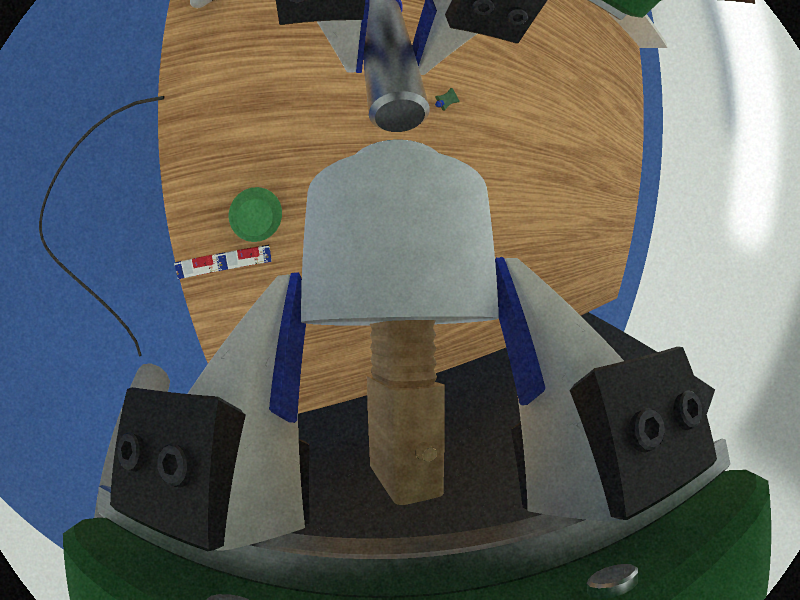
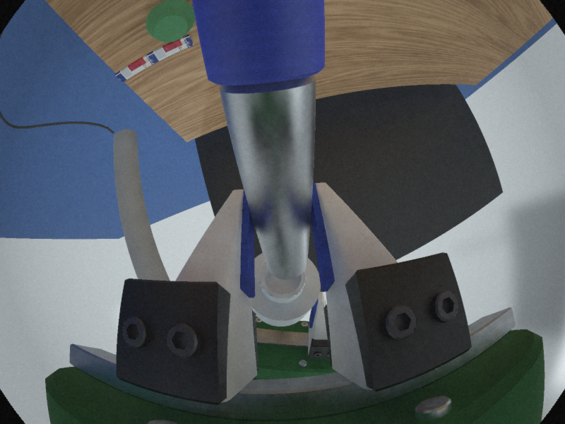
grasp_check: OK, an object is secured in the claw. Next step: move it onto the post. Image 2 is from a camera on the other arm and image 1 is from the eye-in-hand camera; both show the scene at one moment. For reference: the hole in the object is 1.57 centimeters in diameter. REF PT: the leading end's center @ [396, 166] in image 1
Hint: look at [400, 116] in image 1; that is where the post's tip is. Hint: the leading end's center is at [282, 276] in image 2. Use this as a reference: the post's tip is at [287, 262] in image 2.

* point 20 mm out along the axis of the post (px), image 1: [411, 186]
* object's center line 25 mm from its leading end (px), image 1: [399, 282]
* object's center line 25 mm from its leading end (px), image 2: [281, 292]
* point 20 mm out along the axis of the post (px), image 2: [289, 281]
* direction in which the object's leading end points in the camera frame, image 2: [0.03, -0.61, -0.79]
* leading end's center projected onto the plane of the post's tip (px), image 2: [280, 261]
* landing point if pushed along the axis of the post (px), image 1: [389, 117]
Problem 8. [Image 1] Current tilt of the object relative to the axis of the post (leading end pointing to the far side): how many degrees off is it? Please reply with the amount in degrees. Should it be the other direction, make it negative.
0
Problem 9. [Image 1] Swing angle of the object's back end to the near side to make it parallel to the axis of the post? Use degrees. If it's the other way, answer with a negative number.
0
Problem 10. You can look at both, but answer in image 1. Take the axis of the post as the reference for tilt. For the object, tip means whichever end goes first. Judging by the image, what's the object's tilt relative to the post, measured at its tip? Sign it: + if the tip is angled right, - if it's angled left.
6°
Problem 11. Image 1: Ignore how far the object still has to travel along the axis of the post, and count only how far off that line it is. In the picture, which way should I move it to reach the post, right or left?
right
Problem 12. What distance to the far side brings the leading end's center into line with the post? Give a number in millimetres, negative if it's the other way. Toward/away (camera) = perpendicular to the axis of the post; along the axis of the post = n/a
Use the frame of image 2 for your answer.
-0.6
